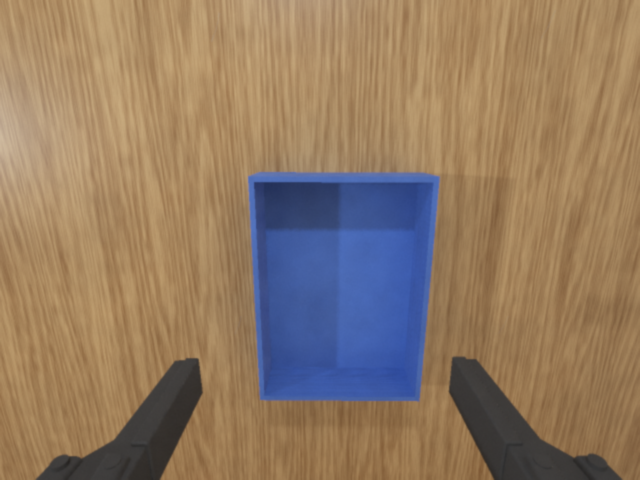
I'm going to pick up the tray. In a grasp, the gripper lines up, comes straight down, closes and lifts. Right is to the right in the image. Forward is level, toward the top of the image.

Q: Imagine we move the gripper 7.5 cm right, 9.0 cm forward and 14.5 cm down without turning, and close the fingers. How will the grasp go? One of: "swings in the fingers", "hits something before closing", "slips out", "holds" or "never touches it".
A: never touches it

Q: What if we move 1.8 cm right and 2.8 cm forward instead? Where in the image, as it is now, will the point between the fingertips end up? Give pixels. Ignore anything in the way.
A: (367, 317)

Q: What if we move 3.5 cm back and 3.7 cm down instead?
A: (324, 387)
